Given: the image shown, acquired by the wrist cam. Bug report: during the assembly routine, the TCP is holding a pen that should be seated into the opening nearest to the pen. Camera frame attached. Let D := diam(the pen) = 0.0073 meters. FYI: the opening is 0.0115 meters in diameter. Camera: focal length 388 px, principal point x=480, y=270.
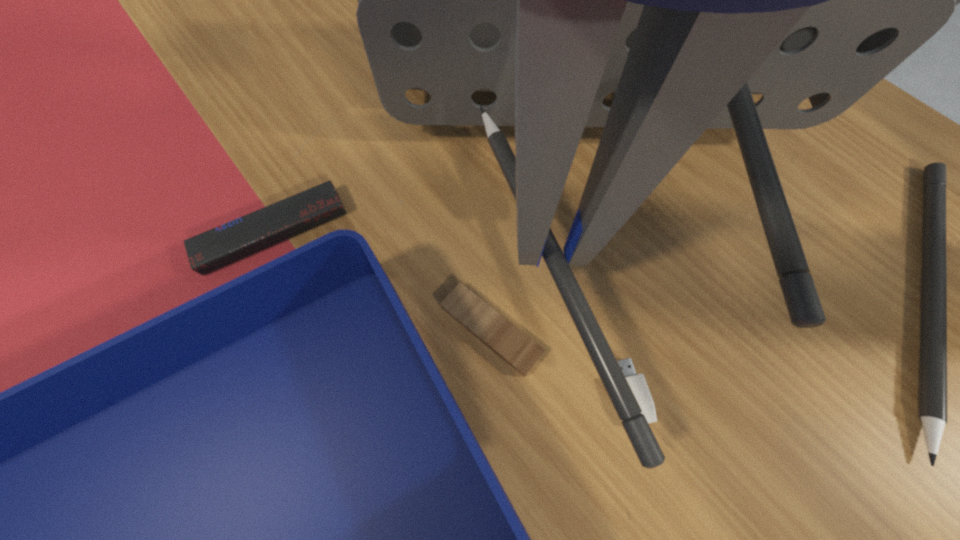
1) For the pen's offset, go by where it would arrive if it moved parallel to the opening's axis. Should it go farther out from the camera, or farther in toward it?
Farther out from the camera, 1.5 mm.

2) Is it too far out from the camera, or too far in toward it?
Too far in toward the camera, 1.5 mm.

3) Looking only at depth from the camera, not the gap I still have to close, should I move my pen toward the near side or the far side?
Toward the far side.

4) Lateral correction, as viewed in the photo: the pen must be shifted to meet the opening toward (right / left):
Right

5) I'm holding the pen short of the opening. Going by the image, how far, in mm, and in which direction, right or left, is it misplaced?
1.3 mm, left

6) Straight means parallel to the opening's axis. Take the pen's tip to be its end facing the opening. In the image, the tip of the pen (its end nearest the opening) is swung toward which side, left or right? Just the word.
left

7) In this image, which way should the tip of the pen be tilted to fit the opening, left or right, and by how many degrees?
Right, 21.2 degrees

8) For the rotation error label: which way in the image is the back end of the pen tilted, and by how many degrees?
Right, 21.2°
